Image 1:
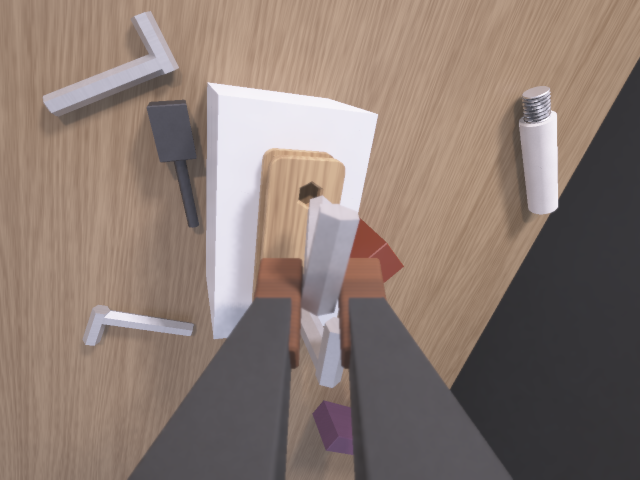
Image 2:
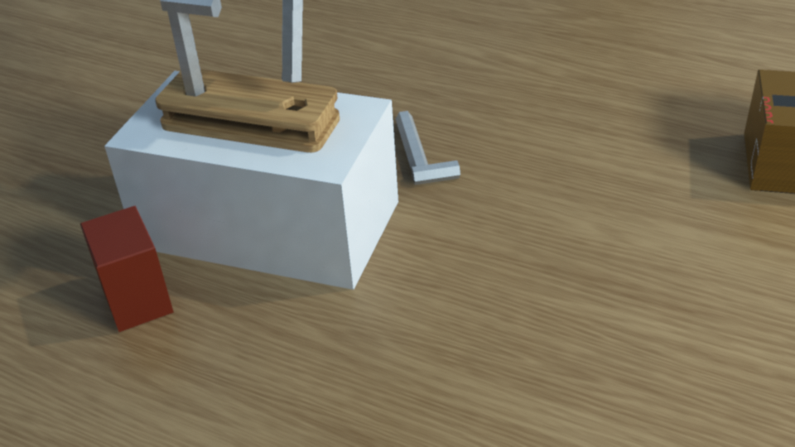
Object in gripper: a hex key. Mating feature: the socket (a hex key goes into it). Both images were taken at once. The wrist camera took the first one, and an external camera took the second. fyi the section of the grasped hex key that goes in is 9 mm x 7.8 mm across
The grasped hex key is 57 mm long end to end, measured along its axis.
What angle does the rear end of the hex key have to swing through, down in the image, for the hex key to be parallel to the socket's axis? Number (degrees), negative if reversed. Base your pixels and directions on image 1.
3
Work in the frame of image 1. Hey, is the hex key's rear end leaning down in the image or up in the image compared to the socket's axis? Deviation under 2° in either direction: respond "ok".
up
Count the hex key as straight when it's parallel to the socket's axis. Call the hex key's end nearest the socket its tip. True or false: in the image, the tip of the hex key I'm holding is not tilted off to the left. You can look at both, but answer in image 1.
True
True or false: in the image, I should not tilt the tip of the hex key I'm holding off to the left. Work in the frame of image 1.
False
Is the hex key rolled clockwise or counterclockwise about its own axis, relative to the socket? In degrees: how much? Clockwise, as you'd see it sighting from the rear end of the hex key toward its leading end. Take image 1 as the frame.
3° clockwise
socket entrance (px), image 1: (310, 195)
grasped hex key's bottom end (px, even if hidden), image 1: (319, 206)
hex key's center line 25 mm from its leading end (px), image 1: (320, 236)
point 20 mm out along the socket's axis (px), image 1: (328, 216)
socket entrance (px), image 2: (295, 103)
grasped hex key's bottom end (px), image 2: (291, 80)
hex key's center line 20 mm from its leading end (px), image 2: (292, 32)
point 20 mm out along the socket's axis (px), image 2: (289, 62)
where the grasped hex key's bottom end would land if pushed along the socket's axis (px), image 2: (294, 103)
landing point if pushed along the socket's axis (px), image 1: (310, 196)
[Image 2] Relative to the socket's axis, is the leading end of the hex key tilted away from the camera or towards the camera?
towards
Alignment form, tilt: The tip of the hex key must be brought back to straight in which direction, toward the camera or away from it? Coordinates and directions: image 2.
The tip must be brought back 17° away from the camera.
